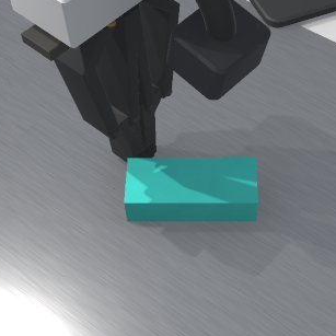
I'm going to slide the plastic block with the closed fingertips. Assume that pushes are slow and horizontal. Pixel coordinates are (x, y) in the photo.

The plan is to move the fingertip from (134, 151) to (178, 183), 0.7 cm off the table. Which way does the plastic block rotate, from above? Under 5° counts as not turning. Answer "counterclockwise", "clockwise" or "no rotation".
counterclockwise
